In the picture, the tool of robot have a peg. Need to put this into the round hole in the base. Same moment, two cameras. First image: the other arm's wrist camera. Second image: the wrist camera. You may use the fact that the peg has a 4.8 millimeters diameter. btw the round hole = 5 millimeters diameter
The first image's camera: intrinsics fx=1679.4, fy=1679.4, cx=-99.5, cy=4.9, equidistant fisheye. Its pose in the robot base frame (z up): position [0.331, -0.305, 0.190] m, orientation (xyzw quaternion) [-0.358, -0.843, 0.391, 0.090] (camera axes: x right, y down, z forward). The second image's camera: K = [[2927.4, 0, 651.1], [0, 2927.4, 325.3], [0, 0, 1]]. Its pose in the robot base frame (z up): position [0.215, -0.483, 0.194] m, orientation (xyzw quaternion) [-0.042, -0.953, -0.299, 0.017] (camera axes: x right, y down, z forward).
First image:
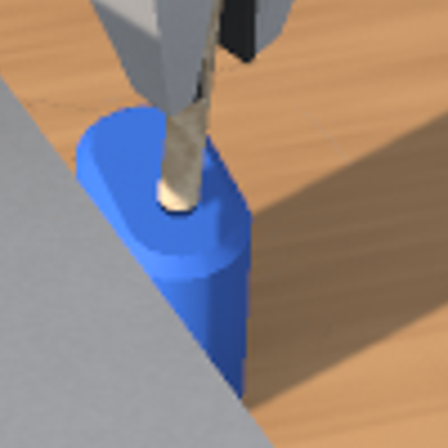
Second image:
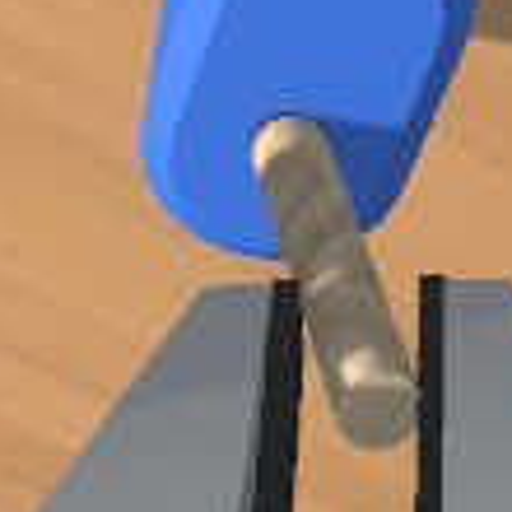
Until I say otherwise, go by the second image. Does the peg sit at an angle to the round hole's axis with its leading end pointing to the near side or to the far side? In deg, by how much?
Far side, 5°
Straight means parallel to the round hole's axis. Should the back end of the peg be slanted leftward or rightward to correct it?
It should be slanted leftward.
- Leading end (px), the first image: (178, 197)
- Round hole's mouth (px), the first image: (179, 201)
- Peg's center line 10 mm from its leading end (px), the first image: (186, 129)
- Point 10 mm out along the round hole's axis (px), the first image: (179, 145)
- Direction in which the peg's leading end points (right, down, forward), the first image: [0.01, 0.84, 0.54]
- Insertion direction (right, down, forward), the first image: [0.13, 0.72, 0.68]
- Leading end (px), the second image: (290, 151)
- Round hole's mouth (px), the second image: (292, 146)
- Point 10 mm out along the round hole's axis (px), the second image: (284, 234)
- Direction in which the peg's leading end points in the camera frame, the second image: [-0.25, -0.50, 0.83]
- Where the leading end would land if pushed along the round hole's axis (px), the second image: (291, 145)
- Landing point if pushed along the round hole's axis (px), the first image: (178, 201)
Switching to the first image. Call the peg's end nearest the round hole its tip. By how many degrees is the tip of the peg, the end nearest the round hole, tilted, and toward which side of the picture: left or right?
5° to the left
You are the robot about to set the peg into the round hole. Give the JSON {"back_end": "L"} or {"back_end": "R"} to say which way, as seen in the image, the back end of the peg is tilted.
{"back_end": "R"}
